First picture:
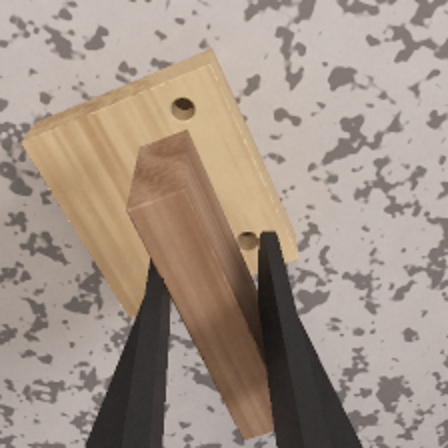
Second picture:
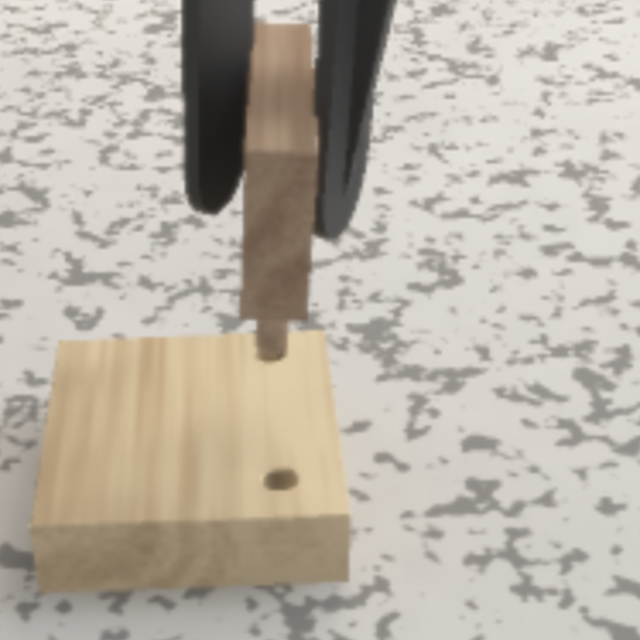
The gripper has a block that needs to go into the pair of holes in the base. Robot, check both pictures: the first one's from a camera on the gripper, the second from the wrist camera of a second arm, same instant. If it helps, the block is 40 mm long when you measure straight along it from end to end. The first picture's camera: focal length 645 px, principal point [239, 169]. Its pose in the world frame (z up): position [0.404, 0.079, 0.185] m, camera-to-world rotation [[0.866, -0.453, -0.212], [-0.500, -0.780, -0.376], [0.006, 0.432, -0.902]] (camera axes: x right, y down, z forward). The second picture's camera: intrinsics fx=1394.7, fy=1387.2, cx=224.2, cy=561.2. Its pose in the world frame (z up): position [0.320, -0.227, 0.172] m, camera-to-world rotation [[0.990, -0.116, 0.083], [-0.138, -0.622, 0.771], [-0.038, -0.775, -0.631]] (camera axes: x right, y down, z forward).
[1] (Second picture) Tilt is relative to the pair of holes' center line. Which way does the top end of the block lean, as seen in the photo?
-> Right
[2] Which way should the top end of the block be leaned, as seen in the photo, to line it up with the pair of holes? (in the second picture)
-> Left
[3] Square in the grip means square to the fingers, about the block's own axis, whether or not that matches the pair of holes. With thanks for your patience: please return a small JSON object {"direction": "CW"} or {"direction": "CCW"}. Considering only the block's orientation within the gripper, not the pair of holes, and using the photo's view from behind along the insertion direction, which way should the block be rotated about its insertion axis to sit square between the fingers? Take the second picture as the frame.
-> {"direction": "CW"}
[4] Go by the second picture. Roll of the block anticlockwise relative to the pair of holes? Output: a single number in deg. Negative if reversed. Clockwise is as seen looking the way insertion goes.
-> -3
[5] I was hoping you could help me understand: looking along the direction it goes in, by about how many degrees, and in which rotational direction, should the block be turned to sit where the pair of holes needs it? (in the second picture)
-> 3° counterclockwise
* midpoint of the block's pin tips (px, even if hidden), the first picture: [213, 228]
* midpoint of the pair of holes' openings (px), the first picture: [216, 179]
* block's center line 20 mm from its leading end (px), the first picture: [215, 273]
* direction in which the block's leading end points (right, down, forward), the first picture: [-0.06, -0.41, 0.91]
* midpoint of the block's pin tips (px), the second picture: [272, 286]
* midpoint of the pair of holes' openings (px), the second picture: [274, 411]
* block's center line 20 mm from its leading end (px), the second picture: [276, 187]
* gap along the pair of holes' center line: 28.4 mm
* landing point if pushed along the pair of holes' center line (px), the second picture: [274, 411]
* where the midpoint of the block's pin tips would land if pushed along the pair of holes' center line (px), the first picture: [216, 178]
